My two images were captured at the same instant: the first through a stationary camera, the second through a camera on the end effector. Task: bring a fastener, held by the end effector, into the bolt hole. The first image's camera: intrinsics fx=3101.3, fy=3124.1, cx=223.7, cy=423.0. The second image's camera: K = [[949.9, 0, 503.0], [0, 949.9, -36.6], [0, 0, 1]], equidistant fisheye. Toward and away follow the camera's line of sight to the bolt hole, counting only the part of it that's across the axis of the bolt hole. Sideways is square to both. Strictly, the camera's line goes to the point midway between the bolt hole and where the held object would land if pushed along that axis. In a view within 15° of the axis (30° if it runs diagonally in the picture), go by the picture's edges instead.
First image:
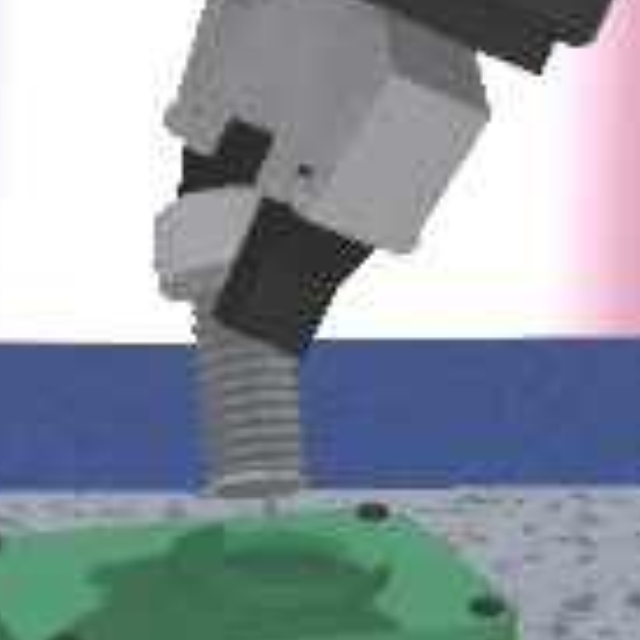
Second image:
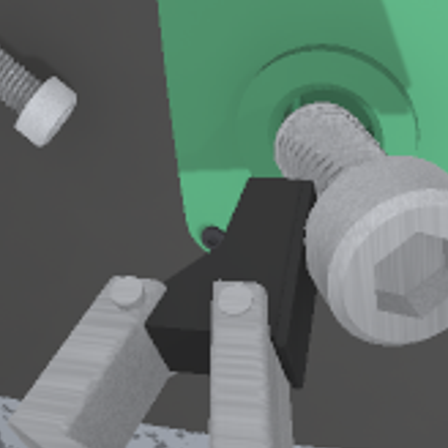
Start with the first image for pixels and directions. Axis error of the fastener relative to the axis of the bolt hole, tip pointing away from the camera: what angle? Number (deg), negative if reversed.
-28
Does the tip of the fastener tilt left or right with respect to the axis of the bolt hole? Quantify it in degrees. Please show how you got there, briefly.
Tip at (257, 489)
30 mm back along its center line: (239, 296)
If it were straight, that would be at (259, 293)
The difference has a component of 20.3 px left
At about 6.63 px/mm, that's 20.3 / 6.63 = 3.1 mm
Its back end leans asin(3.1 / 30) = 6° that way, so its tip points right
So: right, 6°
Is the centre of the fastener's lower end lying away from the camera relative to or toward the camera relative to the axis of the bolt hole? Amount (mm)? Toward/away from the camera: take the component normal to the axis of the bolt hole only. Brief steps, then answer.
The first image: tip at (257, 489), bolt hole at (279, 550)
The second image: tip at (316, 142), bolt hole at (325, 138)
Let g be the gap along the axis, d the offset away from the first image's camera, and s the offset to the right in the first image
s ≈ -3.5 mm
In the first image it looks 9.2 mm out along the axis: 0.96 g + 0.3 d = 9.2
In the second image it looks -1.0 mm across the axis (right is positive): 0.99 d + 0.13 s = -1.0
Solving: g = 9.8 mm, d = -0.6 mm
So: toward, 0.6 mm
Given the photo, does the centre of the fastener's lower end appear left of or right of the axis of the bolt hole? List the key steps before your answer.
Tip at (257, 489), bolt hole at (279, 550)
Gap along the axis ≈ 9.8 mm
Pushed straight in, it lands at (256, 551)
Its miss has a component of 22.7 px left
Scale that way ≈ 6.58 px/mm
Offset = 22.7 / 6.58 = 3.4 mm
So: left
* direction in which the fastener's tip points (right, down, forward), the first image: [0.09, 0.97, -0.22]
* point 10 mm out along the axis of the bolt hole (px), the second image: (315, 161)
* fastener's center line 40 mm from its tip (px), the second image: (407, 260)
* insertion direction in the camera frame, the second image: [0.00, -0.23, 0.97]
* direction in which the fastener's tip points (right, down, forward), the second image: [-0.47, -0.24, 0.85]
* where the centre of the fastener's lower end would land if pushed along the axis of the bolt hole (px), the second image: (326, 120)
